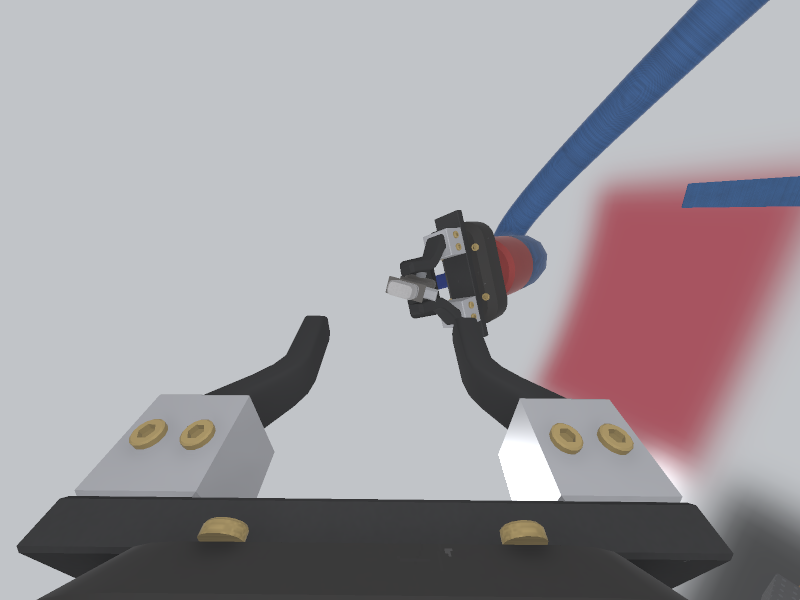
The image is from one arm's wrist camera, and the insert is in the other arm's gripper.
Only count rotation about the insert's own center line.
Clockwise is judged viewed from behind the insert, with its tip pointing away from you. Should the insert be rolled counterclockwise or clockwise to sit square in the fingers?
clockwise
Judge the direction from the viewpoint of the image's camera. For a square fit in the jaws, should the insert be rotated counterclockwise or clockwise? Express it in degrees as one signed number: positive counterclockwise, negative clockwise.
27
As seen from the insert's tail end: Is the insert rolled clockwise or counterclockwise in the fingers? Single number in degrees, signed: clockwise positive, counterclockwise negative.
-27
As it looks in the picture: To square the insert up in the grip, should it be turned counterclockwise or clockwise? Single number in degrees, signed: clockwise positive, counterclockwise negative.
-27
